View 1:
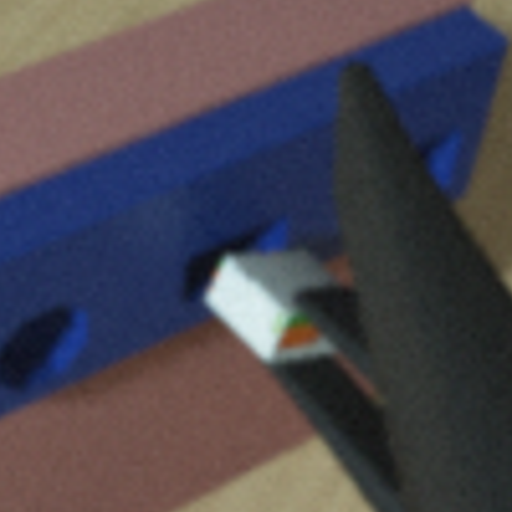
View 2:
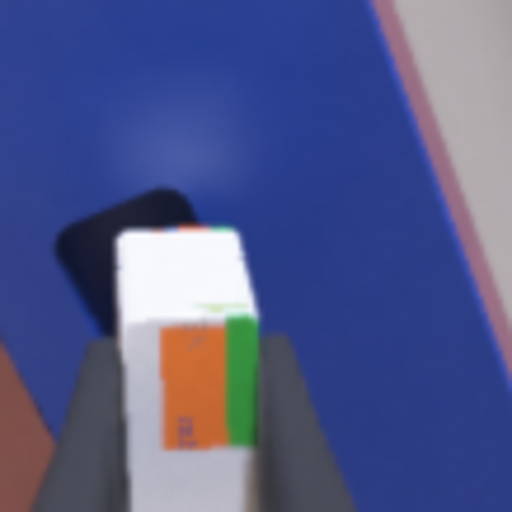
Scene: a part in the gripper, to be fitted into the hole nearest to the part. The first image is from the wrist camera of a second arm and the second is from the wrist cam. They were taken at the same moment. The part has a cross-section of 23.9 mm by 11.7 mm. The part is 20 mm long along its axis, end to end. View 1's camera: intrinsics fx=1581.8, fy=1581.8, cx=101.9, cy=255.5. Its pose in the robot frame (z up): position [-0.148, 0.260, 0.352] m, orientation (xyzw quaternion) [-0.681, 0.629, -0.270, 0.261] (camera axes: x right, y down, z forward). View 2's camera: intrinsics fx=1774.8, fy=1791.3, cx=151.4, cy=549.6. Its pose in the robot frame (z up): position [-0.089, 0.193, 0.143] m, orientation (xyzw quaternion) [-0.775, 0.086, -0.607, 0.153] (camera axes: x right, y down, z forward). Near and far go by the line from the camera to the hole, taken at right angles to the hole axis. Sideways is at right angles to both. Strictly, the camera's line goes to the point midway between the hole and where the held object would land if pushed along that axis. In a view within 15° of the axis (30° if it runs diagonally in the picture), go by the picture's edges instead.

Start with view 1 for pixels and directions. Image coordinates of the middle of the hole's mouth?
x=235, y=259
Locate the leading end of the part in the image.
x=255, y=274
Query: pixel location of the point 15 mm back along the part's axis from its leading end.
x=301, y=318
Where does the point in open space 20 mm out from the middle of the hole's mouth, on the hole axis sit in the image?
x=293, y=320
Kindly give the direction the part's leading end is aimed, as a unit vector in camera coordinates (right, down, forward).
[-0.55, -0.58, 0.60]
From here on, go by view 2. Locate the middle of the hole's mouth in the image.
x=165, y=323
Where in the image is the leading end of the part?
x=179, y=346
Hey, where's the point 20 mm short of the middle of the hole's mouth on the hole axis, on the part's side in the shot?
x=164, y=413
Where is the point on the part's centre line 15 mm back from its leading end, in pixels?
x=188, y=414
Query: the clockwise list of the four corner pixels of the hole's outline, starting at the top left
x=43, y=235, x=179, y=177, x=281, y=406, x=153, y=456
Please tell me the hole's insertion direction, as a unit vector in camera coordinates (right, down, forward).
[0.01, -0.52, 0.85]
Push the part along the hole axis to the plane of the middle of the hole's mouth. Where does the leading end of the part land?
x=179, y=317
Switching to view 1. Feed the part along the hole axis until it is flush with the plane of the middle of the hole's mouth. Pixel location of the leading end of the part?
x=236, y=254
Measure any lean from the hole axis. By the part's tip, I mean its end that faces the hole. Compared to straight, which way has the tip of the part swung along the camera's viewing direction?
Away from the camera
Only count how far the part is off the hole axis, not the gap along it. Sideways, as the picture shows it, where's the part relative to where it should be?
Too far right
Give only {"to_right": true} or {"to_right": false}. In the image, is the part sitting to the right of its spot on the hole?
{"to_right": true}
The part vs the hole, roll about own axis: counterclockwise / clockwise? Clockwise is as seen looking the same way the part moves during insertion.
Clockwise
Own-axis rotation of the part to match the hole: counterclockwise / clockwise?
Counterclockwise
